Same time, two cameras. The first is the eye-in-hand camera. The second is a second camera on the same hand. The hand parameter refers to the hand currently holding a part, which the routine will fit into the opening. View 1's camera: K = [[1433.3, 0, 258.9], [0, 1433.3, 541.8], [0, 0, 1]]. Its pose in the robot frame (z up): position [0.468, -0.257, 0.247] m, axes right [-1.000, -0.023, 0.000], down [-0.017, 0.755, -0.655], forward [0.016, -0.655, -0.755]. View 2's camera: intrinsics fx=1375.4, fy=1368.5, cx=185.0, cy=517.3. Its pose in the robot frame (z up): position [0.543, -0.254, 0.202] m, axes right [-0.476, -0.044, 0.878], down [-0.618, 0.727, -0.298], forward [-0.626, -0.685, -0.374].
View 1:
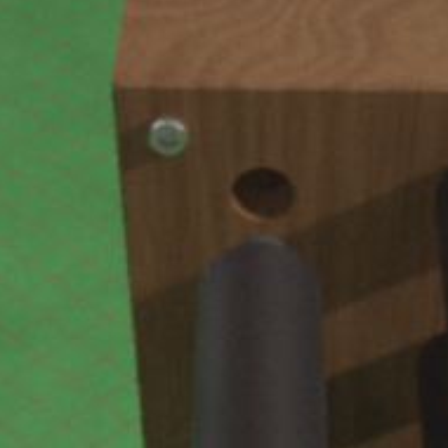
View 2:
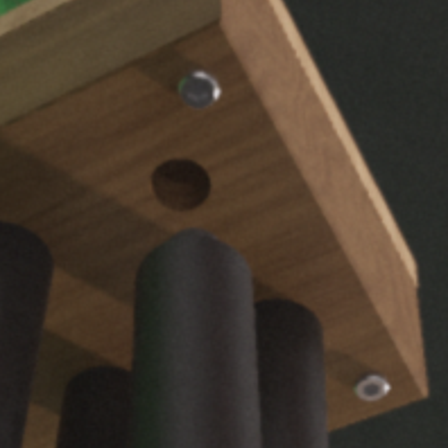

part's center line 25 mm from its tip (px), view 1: [259, 429]
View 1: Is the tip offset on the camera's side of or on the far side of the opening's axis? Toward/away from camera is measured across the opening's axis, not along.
camera's side
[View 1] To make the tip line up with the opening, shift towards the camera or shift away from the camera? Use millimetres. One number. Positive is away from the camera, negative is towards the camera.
2
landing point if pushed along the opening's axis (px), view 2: [198, 176]
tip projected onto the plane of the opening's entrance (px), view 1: [262, 176]
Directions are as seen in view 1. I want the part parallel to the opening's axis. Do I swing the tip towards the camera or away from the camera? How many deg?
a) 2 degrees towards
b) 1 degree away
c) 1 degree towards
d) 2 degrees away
a
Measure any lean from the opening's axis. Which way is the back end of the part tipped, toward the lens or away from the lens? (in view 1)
Toward the lens
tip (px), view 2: [193, 250]
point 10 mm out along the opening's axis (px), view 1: [260, 253]
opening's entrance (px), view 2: [180, 185]
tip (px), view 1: [259, 258]
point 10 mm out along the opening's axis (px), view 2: [175, 237]
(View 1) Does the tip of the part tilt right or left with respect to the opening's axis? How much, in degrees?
left, 1 degree
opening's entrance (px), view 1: [262, 194]
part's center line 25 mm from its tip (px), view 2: [194, 414]
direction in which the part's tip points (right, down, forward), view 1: [0.00, -0.73, 0.68]
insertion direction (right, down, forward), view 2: [0.04, -0.73, 0.68]
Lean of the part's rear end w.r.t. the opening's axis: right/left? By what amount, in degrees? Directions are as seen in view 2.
right, 3 degrees
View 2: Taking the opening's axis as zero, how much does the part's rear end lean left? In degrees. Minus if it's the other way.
-3
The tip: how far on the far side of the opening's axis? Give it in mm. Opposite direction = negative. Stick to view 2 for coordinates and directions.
-1
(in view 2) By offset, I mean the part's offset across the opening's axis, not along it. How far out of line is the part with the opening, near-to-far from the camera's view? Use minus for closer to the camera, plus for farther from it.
-1 mm
